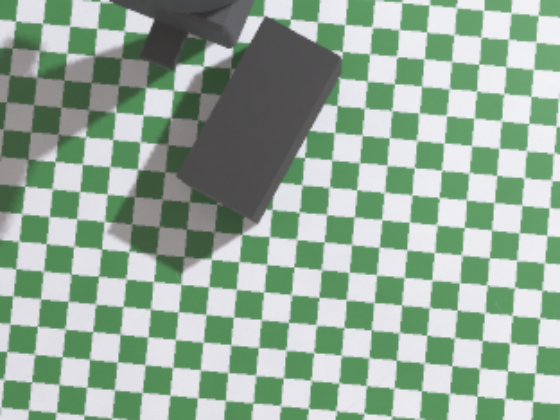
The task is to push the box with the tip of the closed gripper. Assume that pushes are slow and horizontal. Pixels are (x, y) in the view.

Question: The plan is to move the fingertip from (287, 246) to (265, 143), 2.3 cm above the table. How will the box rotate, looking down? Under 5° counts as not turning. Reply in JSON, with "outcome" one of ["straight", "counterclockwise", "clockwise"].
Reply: {"outcome": "clockwise"}
